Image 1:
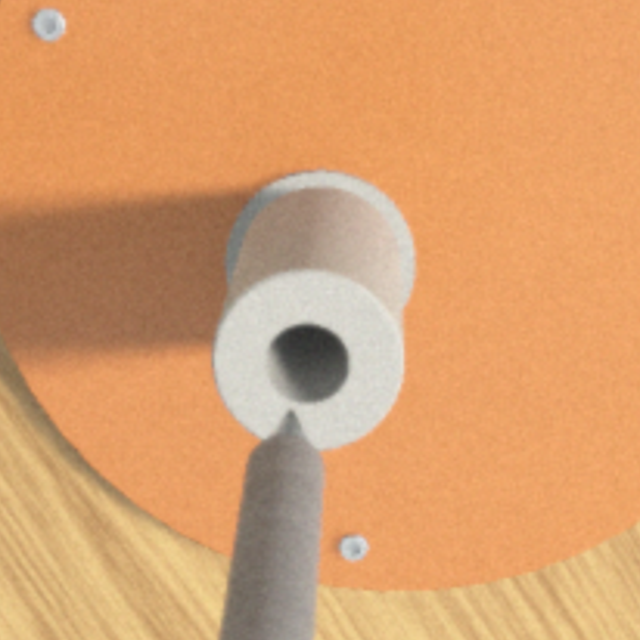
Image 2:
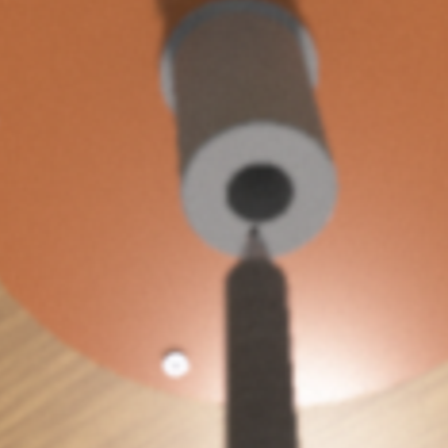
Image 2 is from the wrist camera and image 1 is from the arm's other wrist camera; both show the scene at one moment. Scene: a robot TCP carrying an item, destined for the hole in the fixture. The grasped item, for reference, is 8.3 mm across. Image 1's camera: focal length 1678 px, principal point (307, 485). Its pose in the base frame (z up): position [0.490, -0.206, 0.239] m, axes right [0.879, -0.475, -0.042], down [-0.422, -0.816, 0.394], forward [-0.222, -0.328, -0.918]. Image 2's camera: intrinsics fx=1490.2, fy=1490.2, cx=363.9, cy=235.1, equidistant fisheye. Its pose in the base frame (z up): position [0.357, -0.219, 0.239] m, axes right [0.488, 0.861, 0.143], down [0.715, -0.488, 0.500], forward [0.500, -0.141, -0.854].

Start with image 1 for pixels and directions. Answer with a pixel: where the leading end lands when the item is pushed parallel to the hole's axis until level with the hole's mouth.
(296, 377)

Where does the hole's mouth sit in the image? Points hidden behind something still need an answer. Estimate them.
(307, 363)

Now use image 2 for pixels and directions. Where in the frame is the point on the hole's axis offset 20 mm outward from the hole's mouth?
(272, 264)

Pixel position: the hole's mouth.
(259, 193)

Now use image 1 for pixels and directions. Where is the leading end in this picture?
(291, 413)

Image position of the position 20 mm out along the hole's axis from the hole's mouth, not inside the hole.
(299, 424)

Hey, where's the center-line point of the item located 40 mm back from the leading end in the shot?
(271, 593)

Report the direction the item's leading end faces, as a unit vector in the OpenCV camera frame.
[0.04, -0.45, 0.89]

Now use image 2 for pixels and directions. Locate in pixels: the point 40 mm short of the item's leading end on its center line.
(260, 405)

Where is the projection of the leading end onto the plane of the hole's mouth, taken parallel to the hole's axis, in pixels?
(247, 186)

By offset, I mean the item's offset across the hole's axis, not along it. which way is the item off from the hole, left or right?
left

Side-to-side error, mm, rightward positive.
-1.6 mm

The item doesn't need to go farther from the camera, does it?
Yes, it does.

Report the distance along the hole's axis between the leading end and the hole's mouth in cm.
1.20 cm

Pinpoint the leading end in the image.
(254, 227)

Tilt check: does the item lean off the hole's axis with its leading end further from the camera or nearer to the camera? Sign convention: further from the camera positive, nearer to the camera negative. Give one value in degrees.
0

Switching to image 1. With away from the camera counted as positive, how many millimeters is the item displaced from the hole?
1.9 mm

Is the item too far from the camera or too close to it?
Too far from the camera, by 1.9 mm.

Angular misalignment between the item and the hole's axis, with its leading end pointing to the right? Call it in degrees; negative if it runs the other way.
-1
